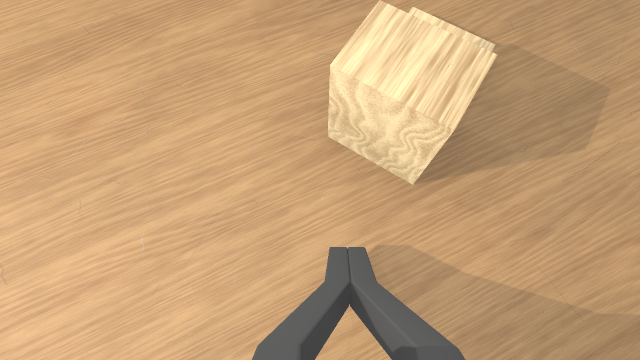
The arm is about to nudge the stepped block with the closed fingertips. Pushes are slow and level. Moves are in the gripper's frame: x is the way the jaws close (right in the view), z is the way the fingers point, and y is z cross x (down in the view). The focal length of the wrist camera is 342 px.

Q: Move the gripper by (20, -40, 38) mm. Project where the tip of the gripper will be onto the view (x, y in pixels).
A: (389, 139)

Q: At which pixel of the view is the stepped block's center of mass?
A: (406, 92)

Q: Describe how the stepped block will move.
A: It slides along with almost no turn.
